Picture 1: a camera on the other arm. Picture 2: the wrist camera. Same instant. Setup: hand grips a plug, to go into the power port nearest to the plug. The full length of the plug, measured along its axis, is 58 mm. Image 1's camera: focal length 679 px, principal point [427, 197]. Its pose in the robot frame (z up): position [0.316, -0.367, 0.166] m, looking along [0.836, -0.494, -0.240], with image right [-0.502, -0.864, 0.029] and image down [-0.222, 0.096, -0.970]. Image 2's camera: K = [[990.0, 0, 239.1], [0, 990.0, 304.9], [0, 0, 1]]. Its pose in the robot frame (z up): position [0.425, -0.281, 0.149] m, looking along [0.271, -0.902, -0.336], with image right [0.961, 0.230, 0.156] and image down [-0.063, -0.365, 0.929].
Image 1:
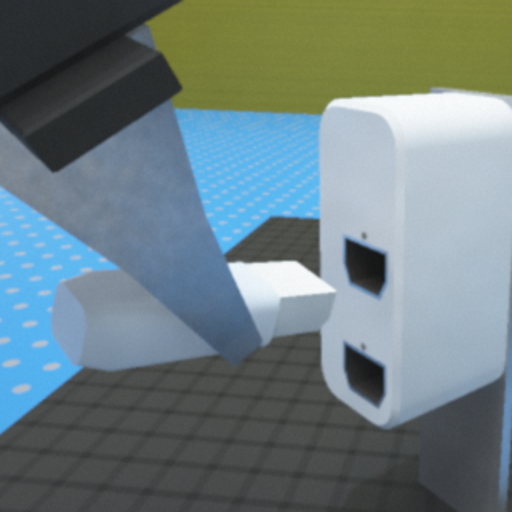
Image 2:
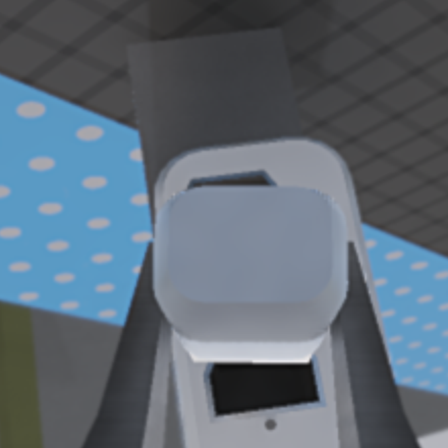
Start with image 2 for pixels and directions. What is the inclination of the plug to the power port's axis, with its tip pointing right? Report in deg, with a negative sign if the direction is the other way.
+1

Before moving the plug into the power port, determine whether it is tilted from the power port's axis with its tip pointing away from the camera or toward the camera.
Away

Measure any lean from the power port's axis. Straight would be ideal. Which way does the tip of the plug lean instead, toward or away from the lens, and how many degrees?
Away from the lens, 11°

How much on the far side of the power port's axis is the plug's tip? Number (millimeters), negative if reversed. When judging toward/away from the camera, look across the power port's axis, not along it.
+2.4

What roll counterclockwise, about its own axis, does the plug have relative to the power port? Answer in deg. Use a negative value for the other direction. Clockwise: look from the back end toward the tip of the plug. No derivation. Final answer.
-9

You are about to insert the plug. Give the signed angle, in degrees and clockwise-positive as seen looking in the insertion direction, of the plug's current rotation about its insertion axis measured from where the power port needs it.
+9°

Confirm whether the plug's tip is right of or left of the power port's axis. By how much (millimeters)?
Left, 3.2 mm

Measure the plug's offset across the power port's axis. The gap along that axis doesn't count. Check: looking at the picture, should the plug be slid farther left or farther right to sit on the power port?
Farther right
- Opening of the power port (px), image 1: [364, 267]
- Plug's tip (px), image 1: [310, 297]
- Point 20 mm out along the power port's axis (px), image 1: [301, 283]
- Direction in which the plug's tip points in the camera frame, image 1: [0.68, 0.02, 0.74]
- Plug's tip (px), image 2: [251, 324]
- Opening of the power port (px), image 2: [262, 374]
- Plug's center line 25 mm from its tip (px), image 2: [250, 298]
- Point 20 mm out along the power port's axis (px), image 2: [269, 339]
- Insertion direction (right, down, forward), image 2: [-0.04, 0.35, 0.94]
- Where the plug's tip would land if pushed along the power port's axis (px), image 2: [246, 358]
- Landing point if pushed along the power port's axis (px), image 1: [369, 281]
